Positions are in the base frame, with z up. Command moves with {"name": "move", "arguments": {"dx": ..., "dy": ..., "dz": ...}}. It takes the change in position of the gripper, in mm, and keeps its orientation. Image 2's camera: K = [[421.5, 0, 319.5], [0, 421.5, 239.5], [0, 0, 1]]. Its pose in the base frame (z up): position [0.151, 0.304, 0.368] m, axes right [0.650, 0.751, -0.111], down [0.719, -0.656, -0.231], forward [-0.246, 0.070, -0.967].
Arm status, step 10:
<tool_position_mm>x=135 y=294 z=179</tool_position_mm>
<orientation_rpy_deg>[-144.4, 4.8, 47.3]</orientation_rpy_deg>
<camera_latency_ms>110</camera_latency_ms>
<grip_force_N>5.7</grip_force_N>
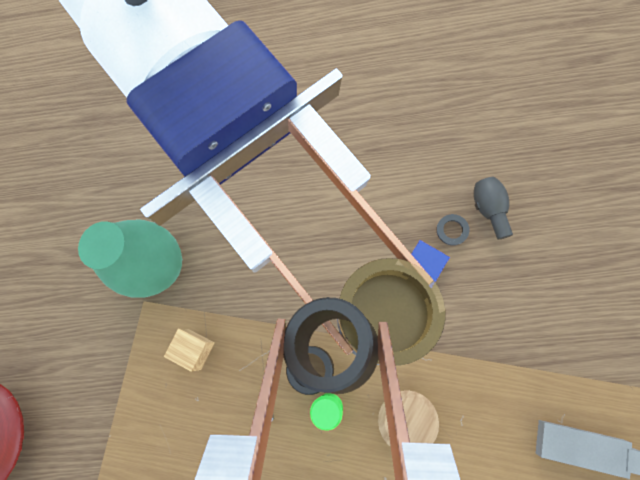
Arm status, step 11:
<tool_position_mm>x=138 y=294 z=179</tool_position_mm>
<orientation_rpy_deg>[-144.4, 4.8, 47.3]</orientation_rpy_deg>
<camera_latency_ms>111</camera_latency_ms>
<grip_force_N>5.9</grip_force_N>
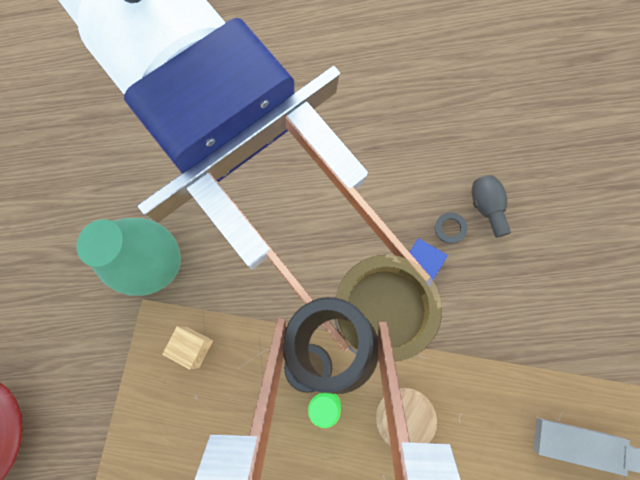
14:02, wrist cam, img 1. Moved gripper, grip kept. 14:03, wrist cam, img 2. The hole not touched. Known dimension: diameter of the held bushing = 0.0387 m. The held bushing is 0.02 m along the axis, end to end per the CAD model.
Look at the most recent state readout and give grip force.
5.9 N
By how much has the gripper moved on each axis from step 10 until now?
x=3 y=0 z=0
